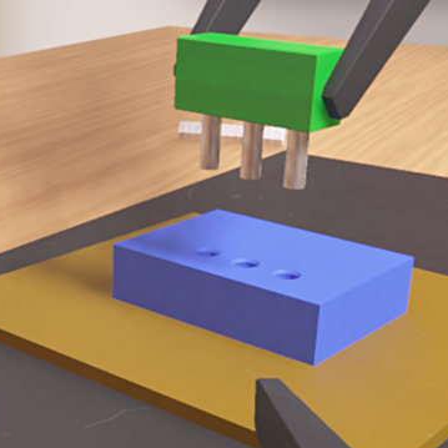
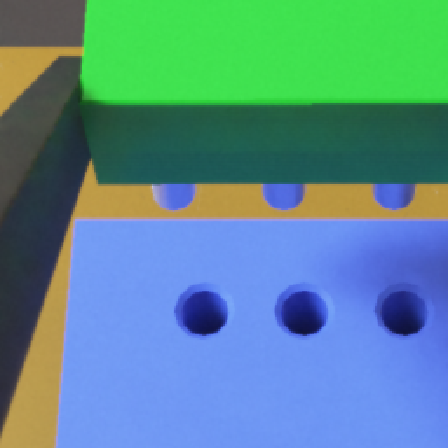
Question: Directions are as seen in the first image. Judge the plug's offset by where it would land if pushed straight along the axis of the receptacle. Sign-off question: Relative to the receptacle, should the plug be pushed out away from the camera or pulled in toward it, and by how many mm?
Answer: Out away from the camera, 5.0 mm
